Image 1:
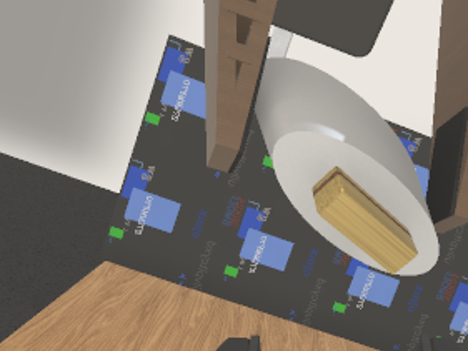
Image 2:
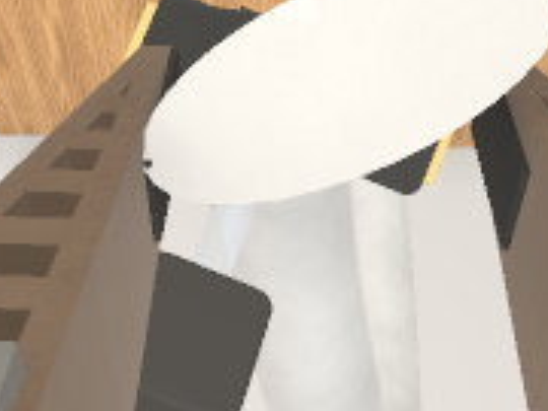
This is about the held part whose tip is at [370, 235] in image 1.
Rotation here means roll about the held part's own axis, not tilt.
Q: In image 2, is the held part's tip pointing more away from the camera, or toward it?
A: Away

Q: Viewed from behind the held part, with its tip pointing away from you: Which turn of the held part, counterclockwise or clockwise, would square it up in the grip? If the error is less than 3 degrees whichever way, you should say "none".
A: Clockwise

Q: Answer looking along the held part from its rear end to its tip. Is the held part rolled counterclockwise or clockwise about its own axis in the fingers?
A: Counterclockwise

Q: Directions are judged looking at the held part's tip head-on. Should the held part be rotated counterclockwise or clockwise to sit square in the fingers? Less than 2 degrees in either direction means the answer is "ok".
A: Counterclockwise

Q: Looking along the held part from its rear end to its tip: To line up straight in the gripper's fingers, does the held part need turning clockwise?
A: Yes
